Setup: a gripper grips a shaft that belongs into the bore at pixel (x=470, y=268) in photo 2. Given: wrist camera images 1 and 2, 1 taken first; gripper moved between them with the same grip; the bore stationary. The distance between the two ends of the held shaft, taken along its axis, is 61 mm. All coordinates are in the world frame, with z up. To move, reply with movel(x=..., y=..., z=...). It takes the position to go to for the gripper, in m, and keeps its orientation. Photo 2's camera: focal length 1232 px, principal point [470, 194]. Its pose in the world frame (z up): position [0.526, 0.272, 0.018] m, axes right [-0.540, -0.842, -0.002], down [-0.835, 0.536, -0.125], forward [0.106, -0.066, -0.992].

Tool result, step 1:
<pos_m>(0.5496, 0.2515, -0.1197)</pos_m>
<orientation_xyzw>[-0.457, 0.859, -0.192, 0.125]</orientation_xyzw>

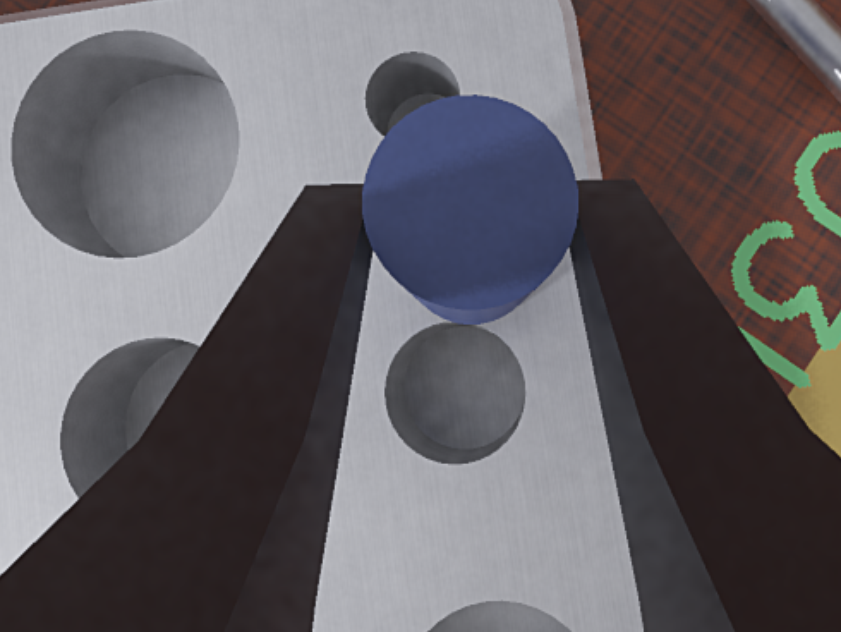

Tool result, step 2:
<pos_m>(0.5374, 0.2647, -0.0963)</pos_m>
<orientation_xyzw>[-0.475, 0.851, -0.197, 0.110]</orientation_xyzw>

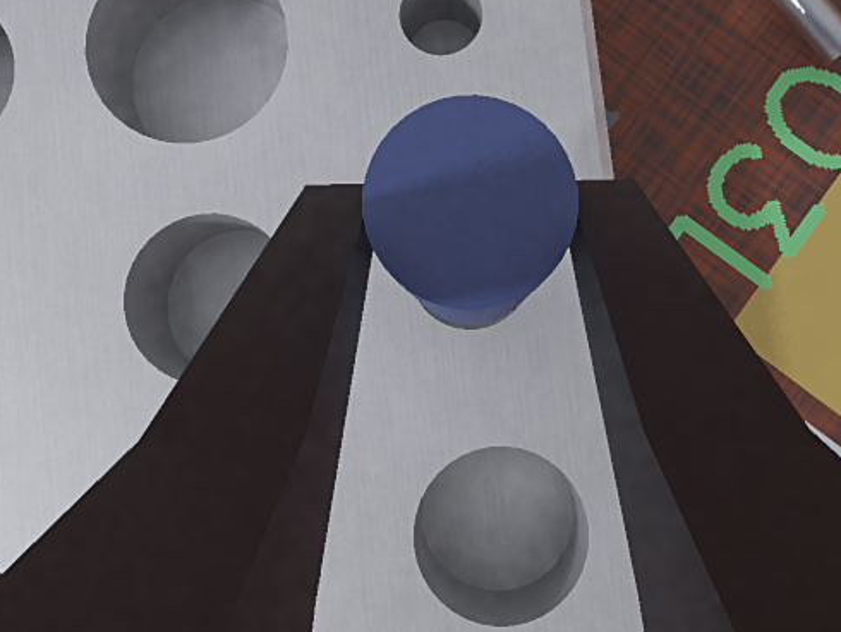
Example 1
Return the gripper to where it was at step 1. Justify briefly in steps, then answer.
Now at (0.5374, 0.2647, -0.0963)
Move by (0.0122, -0.0132, -0.0234)
x: 0.5374 + 0.0122 = 0.5496
y: 0.2647 - 0.0132 = 0.2515
z: -0.0963 - 0.0234 = -0.1197
Answer: movel(x=0.5496, y=0.2515, z=-0.1197)
